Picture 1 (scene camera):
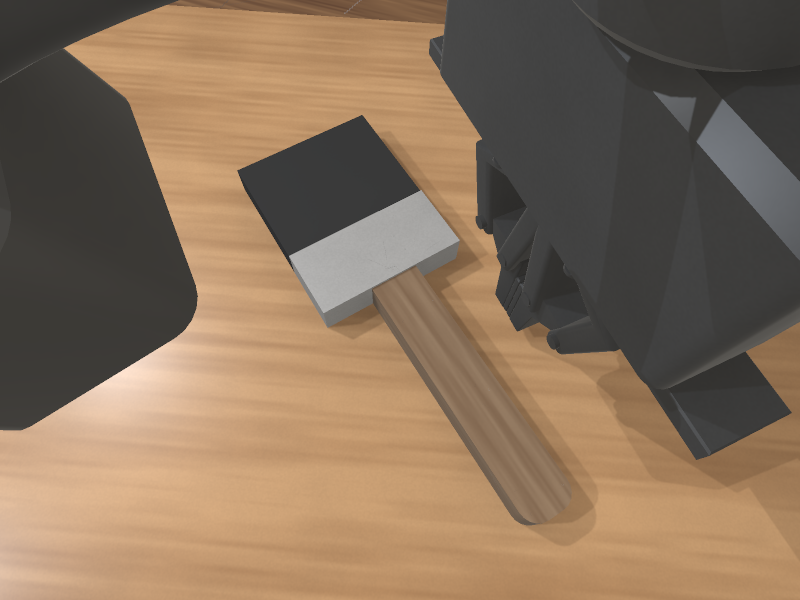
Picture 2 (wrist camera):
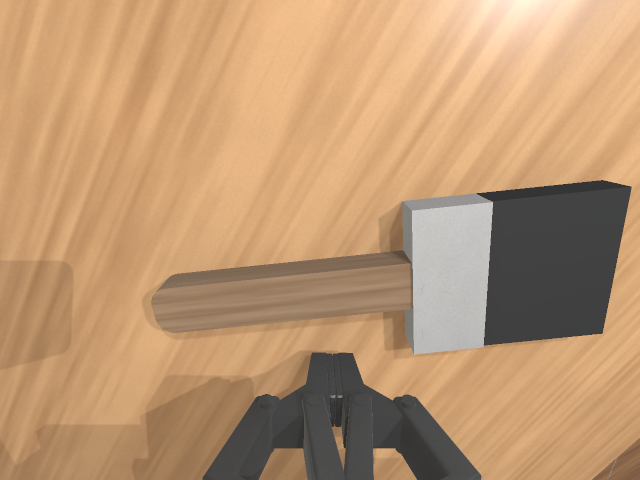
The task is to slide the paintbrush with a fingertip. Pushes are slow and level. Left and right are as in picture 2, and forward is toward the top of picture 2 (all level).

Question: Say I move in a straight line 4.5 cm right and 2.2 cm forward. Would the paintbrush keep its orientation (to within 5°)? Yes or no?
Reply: No

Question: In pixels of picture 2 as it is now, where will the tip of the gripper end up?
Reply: [453, 315]

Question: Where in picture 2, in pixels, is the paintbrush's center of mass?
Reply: [428, 277]
